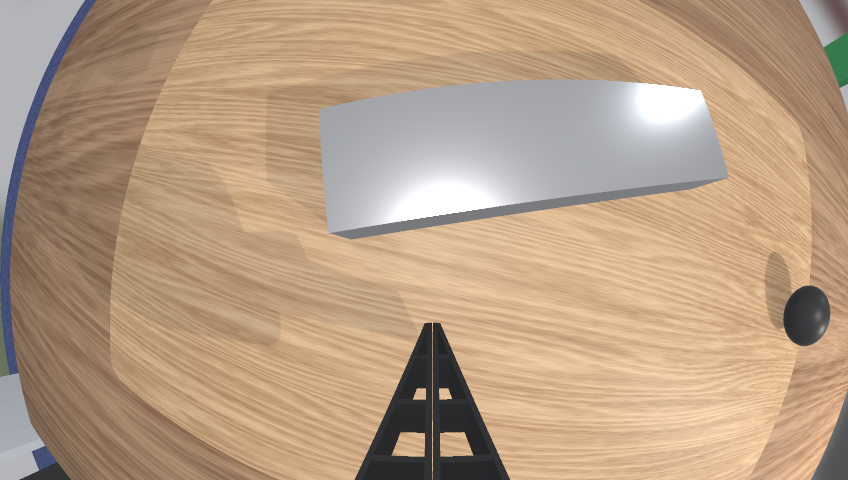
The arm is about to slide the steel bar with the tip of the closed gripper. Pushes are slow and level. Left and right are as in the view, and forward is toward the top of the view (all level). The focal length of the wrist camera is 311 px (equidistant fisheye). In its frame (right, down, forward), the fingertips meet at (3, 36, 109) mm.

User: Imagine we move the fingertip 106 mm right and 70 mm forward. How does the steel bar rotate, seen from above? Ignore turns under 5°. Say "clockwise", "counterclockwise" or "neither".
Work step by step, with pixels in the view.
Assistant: The push goes from (432, 338) to (660, 166).
In the view, it goes mostly right.
The center of mass is at (559, 146). Projected to the push's height, it's at (554, 150).
The push's line passes below the center of mass.
Pushing right, below the center of mass, turns it counterclockwise.
Answer: counterclockwise

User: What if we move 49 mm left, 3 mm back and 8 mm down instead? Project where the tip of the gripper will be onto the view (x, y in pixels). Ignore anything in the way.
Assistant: (314, 335)
